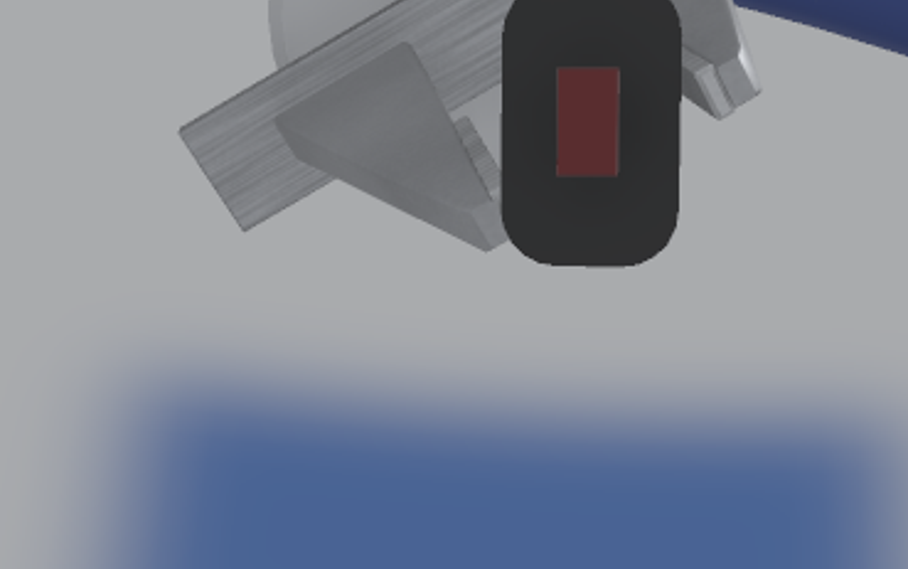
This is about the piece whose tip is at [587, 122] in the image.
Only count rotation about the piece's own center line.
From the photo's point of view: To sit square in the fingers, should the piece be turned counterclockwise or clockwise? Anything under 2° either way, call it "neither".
Counterclockwise
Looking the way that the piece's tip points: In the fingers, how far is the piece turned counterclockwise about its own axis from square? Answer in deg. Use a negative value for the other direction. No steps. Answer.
31
